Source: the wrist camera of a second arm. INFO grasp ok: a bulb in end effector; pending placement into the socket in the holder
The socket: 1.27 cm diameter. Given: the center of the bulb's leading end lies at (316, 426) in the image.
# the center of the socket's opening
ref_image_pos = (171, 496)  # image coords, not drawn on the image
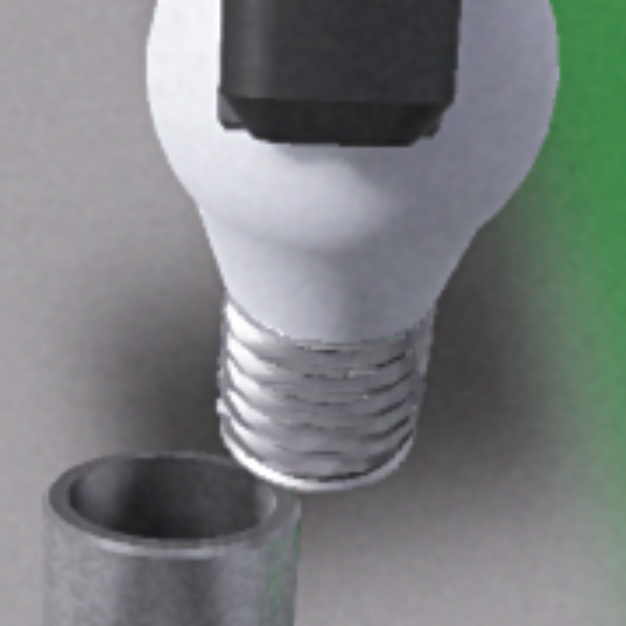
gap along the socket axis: 5.2 mm
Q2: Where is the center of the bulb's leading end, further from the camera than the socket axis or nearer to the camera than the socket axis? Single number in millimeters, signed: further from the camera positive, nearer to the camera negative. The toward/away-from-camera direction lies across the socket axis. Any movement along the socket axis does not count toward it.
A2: -0.5
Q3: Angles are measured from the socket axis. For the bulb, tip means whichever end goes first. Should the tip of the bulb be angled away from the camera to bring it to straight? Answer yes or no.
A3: no
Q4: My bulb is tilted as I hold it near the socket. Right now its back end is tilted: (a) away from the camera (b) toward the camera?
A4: b
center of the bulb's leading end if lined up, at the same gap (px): (174, 416)
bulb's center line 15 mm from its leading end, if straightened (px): (331, 179)
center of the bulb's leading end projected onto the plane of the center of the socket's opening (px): (311, 507)
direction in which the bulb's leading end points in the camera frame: [-0.02, 0.76, 0.65]
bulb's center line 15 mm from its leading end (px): (335, 226)
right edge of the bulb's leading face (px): (413, 432)
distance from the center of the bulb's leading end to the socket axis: 8.5 mm
